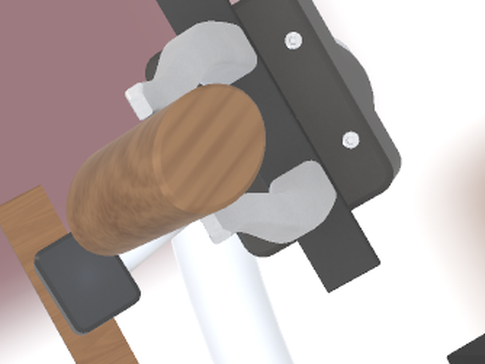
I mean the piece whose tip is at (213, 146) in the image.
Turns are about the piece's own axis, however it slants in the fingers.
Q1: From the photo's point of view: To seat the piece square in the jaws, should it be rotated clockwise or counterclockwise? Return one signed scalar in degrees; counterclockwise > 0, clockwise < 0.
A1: -19
